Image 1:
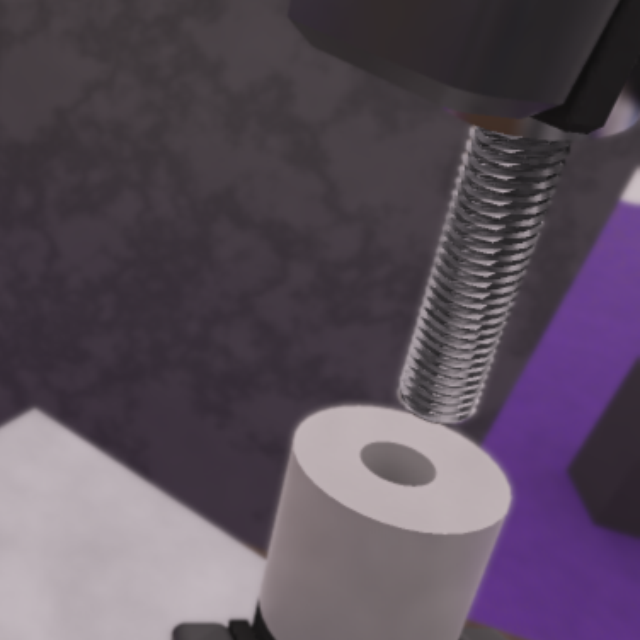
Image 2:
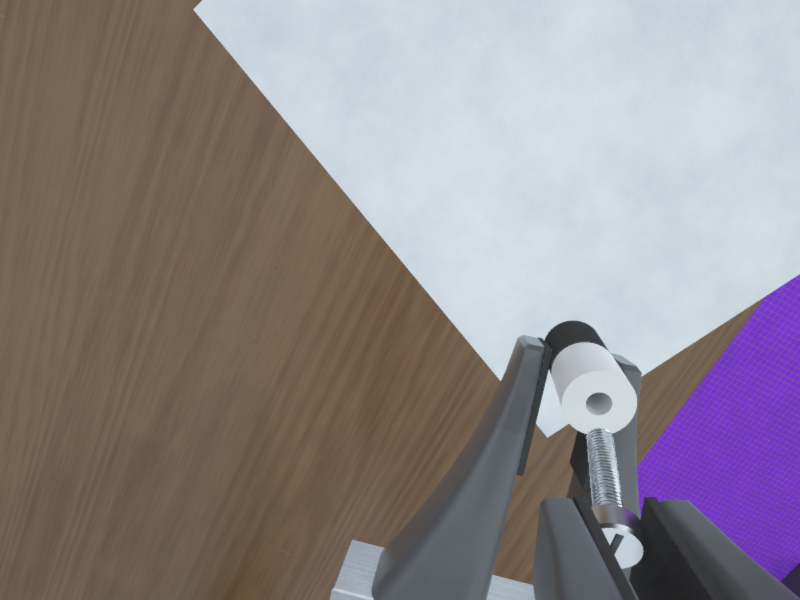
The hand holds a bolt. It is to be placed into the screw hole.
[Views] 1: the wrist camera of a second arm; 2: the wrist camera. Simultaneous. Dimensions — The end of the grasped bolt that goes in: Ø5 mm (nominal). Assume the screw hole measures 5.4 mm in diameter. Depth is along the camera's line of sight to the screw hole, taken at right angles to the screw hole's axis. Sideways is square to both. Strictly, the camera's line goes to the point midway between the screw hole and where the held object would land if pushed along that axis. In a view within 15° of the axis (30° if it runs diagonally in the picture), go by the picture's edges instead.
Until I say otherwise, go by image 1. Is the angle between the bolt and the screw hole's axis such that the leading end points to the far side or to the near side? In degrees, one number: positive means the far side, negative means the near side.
11
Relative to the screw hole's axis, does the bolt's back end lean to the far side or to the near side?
near side
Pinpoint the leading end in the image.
(434, 400)
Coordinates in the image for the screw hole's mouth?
(397, 463)
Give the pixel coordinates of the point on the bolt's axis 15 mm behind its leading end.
(494, 216)
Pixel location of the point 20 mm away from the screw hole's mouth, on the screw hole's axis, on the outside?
(469, 222)
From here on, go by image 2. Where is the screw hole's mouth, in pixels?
(599, 403)
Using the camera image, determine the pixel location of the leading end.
(599, 436)
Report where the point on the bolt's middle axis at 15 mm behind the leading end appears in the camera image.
(606, 492)
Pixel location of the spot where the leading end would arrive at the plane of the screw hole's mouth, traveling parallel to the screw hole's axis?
(591, 416)
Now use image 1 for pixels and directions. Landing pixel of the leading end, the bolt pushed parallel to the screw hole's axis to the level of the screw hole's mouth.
(406, 491)
